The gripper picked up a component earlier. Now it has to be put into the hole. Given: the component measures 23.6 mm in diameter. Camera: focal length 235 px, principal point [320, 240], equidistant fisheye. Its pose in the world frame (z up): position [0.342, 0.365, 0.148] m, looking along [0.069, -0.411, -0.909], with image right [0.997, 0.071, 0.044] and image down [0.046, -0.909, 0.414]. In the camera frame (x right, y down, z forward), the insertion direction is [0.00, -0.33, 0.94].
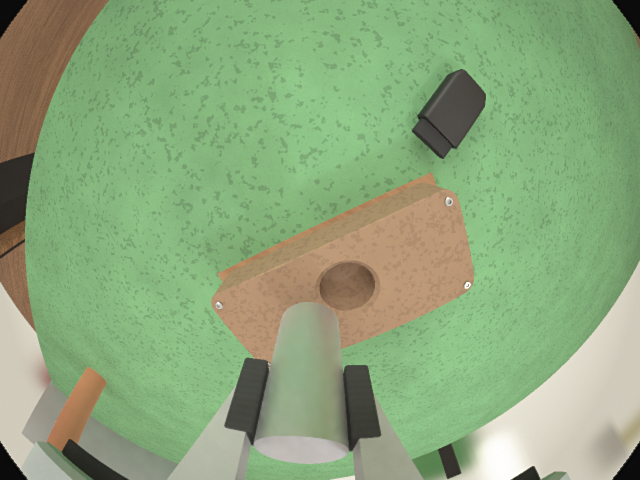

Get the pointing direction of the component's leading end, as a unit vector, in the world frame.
[0.06, -0.08, -0.99]

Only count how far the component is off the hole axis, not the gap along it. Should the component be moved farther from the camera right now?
No

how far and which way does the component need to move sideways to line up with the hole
16.9 mm right

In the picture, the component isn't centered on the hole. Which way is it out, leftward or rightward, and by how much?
Leftward, 16.9 mm

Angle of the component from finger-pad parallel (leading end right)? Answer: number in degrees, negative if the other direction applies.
1

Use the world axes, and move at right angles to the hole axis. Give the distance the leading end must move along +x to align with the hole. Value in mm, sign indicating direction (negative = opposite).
15.7

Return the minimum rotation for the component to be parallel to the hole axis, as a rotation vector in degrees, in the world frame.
[0, 1, 0]

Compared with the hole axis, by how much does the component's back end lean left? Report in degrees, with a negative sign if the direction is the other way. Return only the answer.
1

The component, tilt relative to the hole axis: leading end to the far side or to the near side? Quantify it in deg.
0°
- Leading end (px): [309, 325]
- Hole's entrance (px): [347, 290]
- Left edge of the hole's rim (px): [319, 292]

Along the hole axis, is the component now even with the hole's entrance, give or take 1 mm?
No
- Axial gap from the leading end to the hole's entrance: 12.8 mm
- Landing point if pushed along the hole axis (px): [310, 307]
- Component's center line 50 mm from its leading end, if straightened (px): [303, 442]
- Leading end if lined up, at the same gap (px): [351, 307]
